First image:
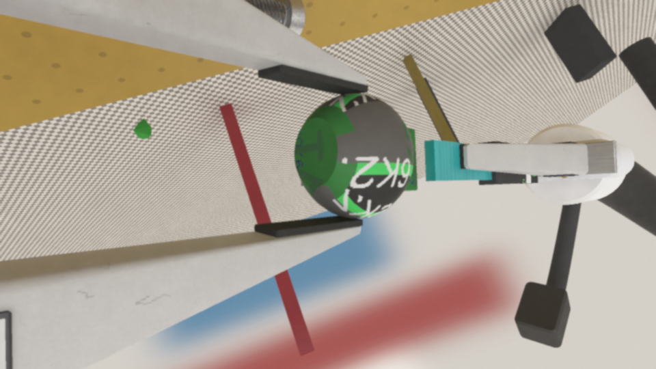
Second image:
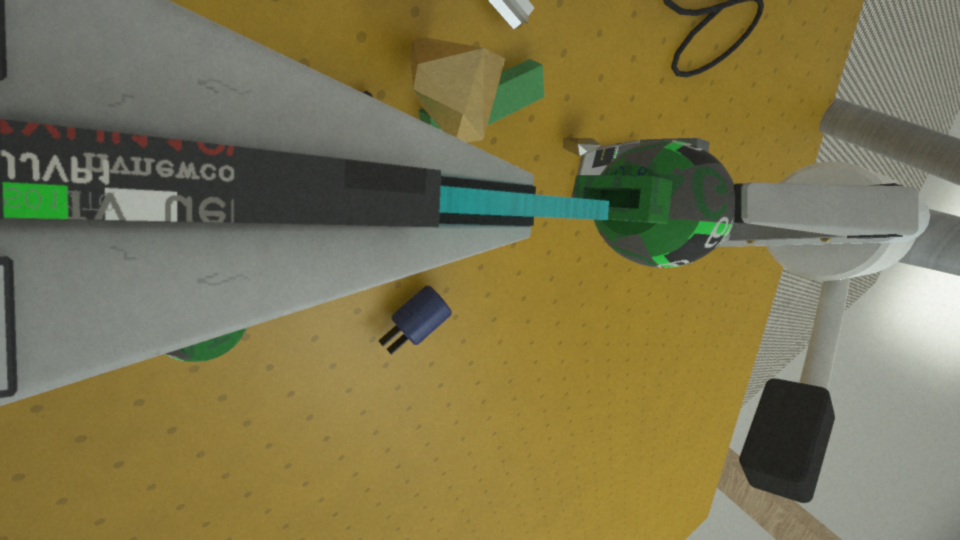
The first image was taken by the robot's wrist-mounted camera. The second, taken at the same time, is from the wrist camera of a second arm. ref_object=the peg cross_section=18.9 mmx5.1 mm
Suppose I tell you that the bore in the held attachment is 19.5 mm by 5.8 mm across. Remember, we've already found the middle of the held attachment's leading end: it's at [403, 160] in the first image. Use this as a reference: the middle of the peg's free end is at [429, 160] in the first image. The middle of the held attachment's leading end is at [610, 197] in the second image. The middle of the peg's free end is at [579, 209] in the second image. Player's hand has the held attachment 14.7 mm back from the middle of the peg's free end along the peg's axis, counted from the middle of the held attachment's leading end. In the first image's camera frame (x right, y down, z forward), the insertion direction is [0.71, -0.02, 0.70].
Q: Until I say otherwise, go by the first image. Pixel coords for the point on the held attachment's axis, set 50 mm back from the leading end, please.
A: [324, 153]
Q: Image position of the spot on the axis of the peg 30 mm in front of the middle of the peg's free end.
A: [390, 158]
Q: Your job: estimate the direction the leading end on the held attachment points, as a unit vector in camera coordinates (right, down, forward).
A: [0.70, 0.01, 0.71]
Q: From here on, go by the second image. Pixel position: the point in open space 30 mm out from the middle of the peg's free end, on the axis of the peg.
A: [635, 213]
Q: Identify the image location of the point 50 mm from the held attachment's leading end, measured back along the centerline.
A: [683, 207]
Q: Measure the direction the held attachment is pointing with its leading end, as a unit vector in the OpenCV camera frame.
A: [-0.70, 0.02, -0.72]
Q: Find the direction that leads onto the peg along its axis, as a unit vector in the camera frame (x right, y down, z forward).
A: [-0.71, 0.04, -0.70]
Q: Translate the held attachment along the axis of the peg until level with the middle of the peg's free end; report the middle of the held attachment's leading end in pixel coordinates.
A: [580, 194]
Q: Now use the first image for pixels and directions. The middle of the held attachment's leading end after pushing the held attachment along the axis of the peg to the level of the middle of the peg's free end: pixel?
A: [421, 161]
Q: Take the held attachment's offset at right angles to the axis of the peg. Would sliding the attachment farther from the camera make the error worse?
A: Yes
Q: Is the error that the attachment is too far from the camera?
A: Yes
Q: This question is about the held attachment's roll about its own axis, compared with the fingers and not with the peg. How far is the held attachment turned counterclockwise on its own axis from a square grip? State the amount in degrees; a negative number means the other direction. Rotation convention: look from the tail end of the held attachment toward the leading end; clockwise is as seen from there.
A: 7
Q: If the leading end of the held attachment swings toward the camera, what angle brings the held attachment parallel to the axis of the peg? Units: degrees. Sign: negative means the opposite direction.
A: 1
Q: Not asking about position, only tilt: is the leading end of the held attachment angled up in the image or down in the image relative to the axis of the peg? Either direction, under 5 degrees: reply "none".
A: none
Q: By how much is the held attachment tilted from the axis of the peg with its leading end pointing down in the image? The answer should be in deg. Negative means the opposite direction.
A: 2
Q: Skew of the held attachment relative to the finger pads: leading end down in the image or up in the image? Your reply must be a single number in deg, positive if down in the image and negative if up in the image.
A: 2
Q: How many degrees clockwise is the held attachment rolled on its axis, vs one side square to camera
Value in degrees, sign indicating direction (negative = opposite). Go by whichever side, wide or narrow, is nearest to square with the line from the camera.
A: -10
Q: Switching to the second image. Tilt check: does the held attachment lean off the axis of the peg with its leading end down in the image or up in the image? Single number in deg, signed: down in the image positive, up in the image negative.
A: -1
